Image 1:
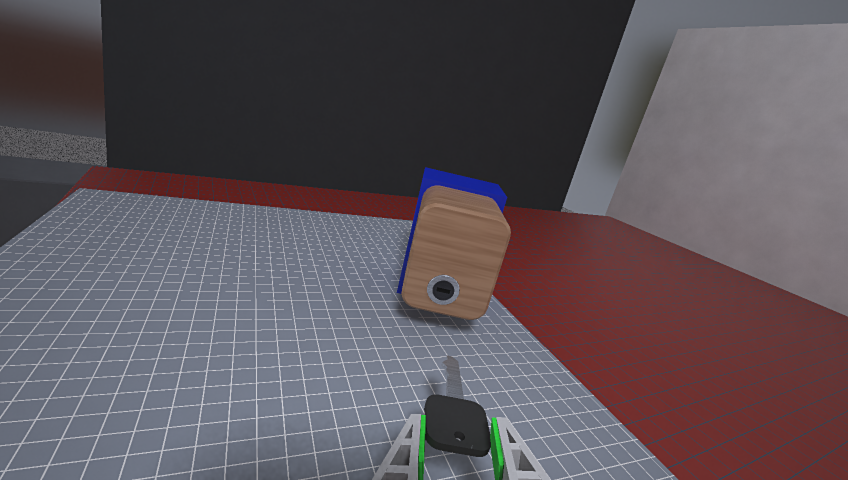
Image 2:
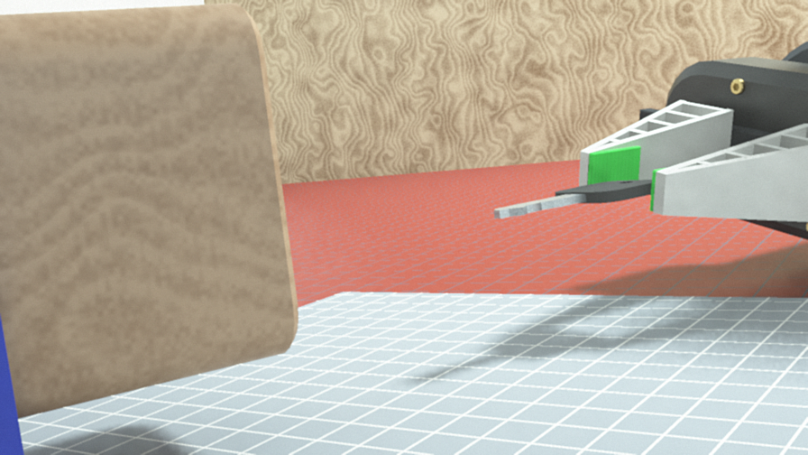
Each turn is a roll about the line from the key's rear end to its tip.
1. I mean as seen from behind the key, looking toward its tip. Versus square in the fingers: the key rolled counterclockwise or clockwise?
Clockwise
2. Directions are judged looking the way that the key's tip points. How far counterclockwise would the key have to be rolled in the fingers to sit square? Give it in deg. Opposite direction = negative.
13
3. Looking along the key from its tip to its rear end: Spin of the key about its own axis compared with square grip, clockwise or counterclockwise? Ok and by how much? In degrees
13 degrees counterclockwise
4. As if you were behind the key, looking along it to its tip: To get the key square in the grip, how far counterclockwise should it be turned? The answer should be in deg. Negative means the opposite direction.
13
